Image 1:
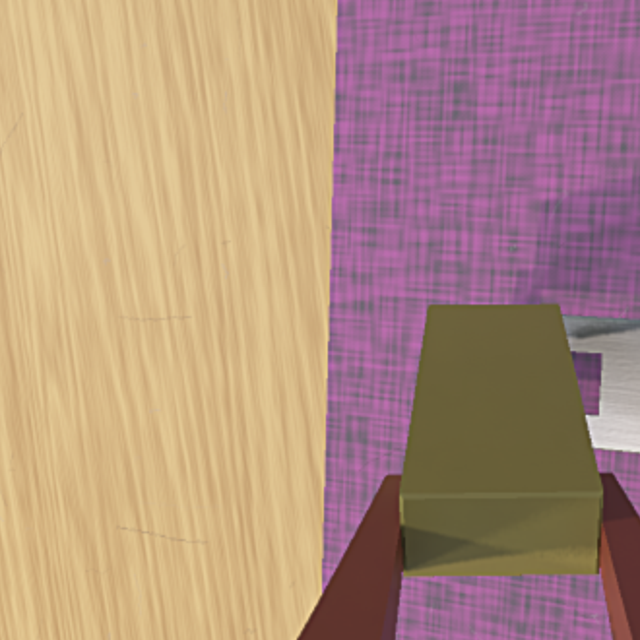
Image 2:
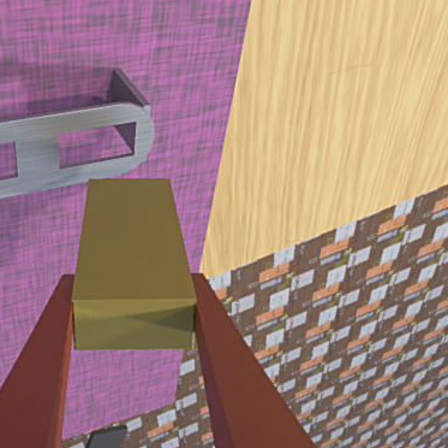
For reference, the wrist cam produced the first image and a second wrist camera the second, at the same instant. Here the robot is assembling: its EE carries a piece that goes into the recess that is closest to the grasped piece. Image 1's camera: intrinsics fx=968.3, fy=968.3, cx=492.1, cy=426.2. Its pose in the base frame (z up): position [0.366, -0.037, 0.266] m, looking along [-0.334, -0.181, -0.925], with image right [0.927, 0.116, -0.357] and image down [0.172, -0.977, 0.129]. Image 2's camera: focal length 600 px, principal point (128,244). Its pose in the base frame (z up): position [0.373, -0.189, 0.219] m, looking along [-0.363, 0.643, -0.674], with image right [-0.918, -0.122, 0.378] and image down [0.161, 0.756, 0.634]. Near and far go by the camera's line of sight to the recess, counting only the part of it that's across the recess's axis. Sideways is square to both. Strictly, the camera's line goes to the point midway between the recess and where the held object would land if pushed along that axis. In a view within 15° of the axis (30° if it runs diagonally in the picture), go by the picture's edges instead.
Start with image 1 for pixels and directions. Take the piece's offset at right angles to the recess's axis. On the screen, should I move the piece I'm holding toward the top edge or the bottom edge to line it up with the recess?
bottom

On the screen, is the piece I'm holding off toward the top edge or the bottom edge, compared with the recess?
top

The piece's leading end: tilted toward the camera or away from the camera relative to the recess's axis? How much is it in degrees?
17.8° away

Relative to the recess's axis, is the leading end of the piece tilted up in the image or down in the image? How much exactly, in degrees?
21.5° up

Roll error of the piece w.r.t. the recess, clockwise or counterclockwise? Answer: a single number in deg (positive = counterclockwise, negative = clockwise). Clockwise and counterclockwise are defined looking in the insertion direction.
0.0

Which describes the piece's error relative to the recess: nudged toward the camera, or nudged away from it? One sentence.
It's nudged away from the camera.

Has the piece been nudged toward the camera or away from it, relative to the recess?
Away from it
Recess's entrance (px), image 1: (540,380)
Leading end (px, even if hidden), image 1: (493,333)
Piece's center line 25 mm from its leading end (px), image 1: (495,374)
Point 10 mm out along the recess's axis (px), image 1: (527,383)
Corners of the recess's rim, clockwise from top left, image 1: (484,344), (602,353), (598,416), (481,405)
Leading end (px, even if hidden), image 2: (129,196)
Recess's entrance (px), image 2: (98,145)
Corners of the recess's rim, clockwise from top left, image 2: (58,134), (136,121), (134,155), (59,169)
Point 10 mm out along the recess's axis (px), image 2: (107,159)
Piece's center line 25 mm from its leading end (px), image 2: (130,222)
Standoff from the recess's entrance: 19.1 mm
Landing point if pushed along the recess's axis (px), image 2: (111,168)
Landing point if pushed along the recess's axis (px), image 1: (520,330)

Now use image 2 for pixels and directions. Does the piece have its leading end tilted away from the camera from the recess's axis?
Yes

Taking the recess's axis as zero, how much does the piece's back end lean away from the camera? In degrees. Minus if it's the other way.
-25.6
